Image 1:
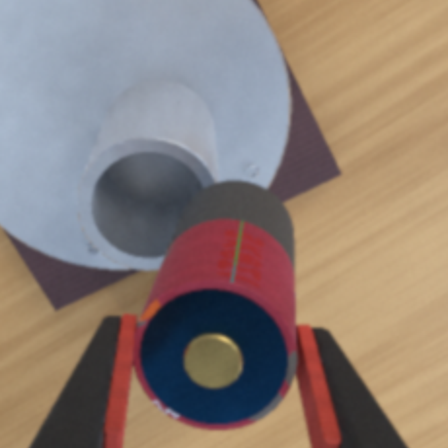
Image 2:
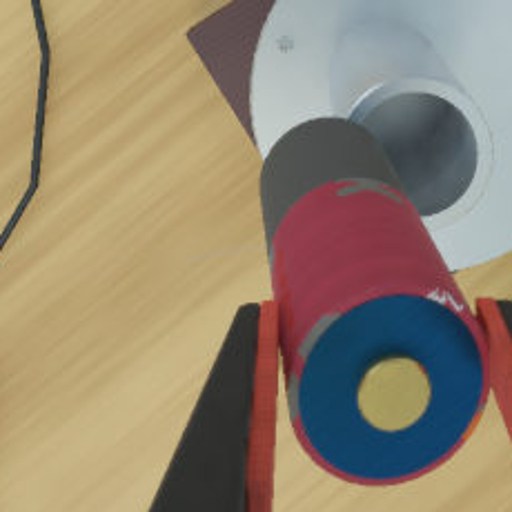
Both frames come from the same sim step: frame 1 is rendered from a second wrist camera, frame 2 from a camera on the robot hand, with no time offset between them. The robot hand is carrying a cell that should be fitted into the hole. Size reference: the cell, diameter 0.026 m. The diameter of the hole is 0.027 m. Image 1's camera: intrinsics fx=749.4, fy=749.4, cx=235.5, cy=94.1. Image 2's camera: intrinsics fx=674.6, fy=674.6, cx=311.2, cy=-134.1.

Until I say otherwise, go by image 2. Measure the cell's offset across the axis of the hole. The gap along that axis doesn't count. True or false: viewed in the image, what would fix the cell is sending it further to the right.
True

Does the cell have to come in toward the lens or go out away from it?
out

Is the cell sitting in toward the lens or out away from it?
in

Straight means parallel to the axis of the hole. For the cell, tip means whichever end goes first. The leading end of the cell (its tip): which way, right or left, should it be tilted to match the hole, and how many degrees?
Right, 7°

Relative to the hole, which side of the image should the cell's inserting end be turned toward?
Right

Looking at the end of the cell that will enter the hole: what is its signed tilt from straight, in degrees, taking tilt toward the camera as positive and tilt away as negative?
5°

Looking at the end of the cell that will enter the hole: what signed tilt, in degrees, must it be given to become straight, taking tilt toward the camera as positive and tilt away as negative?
-5°
